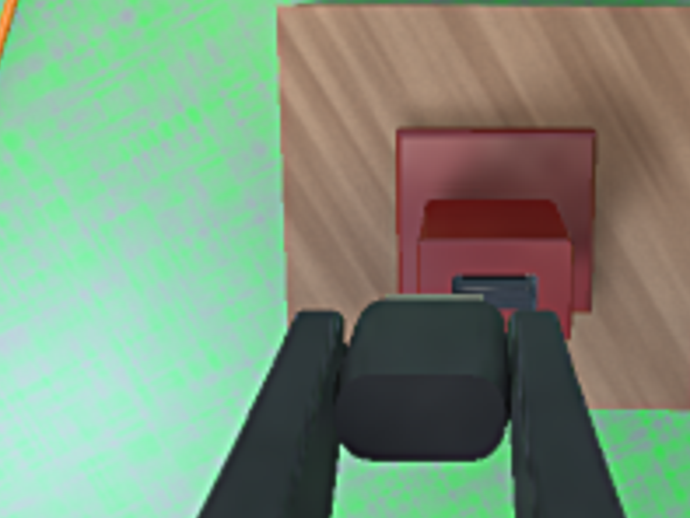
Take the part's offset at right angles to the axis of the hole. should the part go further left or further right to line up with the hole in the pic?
further right

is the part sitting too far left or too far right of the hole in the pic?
too far left

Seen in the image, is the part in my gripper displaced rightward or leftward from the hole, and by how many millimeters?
Leftward, 8.3 mm

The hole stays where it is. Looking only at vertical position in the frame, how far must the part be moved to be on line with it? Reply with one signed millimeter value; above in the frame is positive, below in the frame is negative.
-4.7 mm

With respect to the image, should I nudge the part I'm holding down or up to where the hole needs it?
down
